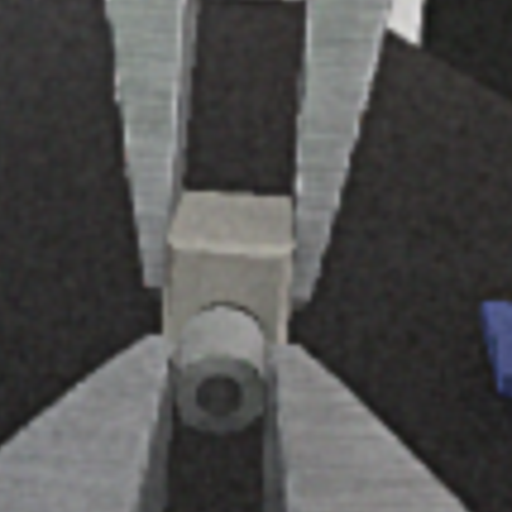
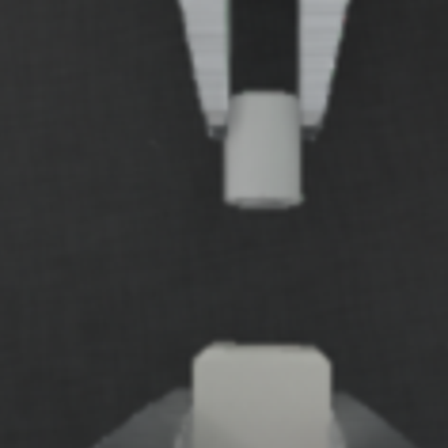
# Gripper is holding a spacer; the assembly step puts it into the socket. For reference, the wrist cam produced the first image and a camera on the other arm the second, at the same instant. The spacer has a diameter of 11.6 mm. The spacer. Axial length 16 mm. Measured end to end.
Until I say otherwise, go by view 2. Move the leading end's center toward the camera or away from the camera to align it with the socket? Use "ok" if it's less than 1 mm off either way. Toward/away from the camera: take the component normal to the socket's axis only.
away
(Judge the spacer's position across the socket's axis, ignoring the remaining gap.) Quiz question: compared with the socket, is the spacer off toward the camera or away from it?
Toward it
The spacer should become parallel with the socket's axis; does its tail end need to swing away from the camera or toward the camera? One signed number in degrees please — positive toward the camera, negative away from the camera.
1.9
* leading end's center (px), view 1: (222, 346)
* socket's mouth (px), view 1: (225, 338)
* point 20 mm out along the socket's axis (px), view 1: (218, 386)
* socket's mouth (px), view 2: (261, 347)
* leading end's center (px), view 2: (263, 202)
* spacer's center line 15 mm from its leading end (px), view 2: (263, 108)
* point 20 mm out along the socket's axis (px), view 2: (264, 224)
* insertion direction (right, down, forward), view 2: [-0.02, 0.97, -0.26]
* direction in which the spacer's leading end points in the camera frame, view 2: [0.01, 0.96, -0.29]
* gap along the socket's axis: 23 mm
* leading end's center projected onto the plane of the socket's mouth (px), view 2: (259, 349)
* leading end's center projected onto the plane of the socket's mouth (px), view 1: (229, 295)
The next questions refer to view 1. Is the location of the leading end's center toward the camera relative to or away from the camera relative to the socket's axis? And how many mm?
toward, 7 mm
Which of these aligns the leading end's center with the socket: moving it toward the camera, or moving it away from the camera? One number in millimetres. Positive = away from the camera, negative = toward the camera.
7
